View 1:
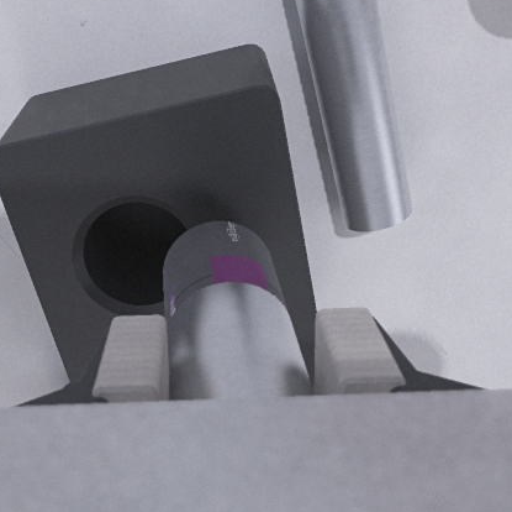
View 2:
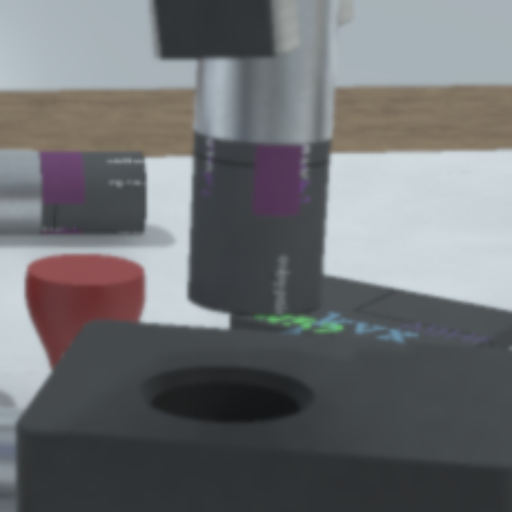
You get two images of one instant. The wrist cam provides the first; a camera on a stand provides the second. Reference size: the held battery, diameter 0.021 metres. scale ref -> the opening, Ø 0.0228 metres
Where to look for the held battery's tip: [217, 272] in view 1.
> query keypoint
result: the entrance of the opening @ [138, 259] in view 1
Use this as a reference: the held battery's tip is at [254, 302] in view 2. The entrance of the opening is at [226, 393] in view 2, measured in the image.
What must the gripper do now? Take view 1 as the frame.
Tilt the held battery's rear end 3° left, pivoting on its leading end. Shift the held battery 15.8 mm left and 3.0 mm away from the camera. Then push it straight in.
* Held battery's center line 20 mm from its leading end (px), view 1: [226, 321]
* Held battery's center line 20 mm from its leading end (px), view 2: [260, 174]
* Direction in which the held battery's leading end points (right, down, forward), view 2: [-0.06, 0.94, 0.32]
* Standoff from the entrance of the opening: 9.8 mm
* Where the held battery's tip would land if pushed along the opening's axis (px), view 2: [251, 362]
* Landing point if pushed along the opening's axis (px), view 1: [217, 251]

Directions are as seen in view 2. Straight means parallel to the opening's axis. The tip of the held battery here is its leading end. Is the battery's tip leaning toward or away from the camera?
It's leaning toward the camera.

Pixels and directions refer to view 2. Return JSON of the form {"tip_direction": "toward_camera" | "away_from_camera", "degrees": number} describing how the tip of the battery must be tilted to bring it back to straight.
{"tip_direction": "away_from_camera", "degrees": 3}
